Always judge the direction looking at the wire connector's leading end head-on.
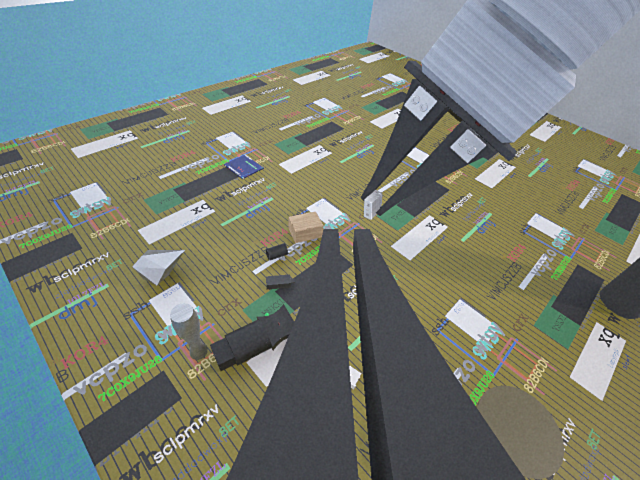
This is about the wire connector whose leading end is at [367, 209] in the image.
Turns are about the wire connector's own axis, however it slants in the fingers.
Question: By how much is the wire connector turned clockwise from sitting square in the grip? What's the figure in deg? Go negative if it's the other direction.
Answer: -27.3
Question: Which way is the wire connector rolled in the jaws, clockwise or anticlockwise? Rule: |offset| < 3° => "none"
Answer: Anticlockwise
